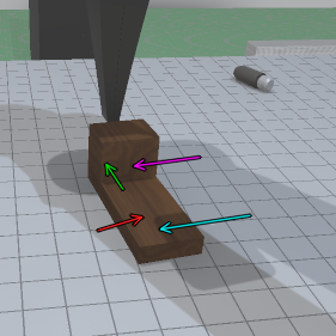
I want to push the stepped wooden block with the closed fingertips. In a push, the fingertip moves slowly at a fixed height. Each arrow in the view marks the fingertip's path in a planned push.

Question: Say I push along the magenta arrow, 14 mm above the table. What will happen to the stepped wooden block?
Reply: It slides, and turns counterclockwise by about 15° (seen from above).

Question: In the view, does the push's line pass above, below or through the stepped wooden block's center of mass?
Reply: Above it

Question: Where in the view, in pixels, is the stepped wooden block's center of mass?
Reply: [132, 180]

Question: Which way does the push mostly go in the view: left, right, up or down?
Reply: left

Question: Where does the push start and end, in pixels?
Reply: From [199, 157] to [134, 165]
